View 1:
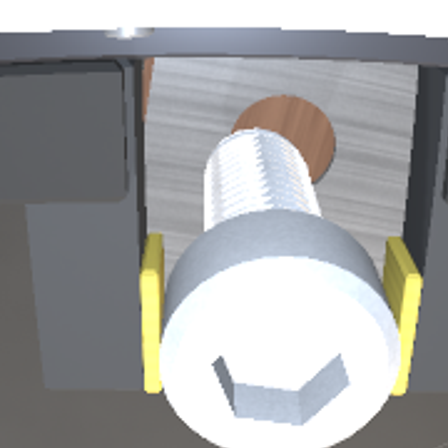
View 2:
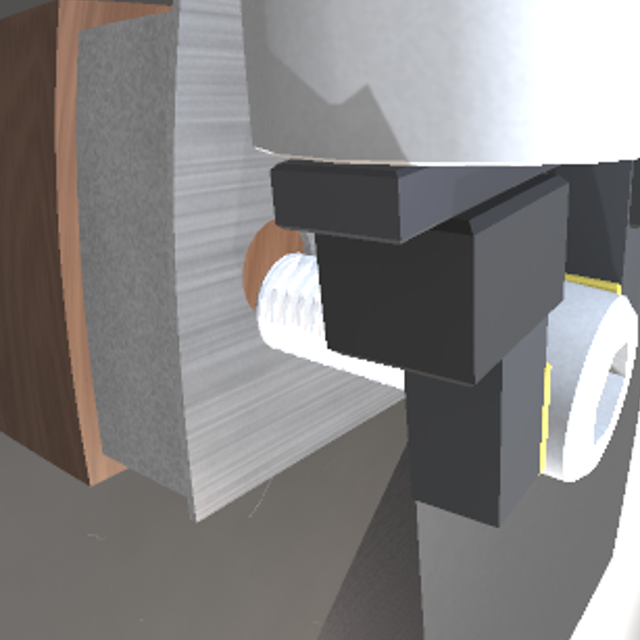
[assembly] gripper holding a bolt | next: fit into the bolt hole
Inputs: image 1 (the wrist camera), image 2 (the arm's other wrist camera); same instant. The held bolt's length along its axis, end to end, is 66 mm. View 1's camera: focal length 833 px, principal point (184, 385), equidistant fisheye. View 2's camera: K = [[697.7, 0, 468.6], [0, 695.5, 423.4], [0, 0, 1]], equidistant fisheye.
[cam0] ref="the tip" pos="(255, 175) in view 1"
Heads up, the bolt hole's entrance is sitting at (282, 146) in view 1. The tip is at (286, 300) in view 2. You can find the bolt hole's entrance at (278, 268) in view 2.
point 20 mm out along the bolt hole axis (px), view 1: (292, 181)
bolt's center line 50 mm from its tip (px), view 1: (273, 309)
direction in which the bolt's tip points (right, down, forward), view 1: [0.02, -0.59, 0.80]
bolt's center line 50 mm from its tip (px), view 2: (521, 366)
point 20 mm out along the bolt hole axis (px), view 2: (357, 283)
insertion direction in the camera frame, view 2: [-0.89, -0.27, 0.38]
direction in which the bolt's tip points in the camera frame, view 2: [-0.89, -0.30, 0.36]
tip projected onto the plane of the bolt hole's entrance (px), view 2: (262, 295)
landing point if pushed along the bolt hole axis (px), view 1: (253, 163)

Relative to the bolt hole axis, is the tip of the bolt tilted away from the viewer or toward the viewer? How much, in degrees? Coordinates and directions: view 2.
toward, 1°

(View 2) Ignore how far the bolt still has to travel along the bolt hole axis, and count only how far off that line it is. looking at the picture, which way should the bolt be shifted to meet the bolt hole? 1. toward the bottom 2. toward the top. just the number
2

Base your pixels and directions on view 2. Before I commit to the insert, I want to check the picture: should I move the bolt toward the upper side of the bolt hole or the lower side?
Move it toward the upper side in the picture.

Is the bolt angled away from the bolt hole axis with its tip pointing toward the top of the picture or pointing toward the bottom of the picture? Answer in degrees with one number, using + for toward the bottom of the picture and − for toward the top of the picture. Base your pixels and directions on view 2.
-2

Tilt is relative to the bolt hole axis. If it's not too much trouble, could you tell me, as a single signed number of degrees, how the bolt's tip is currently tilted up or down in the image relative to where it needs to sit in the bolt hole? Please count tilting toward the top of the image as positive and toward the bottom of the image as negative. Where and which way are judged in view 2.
+2°

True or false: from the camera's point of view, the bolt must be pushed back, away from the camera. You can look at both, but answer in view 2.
True

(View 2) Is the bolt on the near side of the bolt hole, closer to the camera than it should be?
Yes

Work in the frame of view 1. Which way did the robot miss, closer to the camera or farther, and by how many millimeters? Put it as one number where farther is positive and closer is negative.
+2 mm

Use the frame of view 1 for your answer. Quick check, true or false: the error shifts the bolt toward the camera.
False
